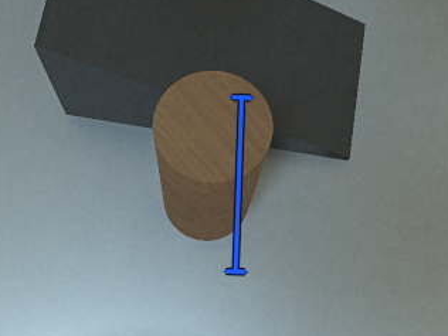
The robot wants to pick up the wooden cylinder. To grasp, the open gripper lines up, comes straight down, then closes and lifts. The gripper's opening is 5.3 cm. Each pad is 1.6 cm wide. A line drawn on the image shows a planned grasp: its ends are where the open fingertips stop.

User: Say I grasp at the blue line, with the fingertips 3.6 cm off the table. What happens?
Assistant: It's held firmly, and lifts cleanly.
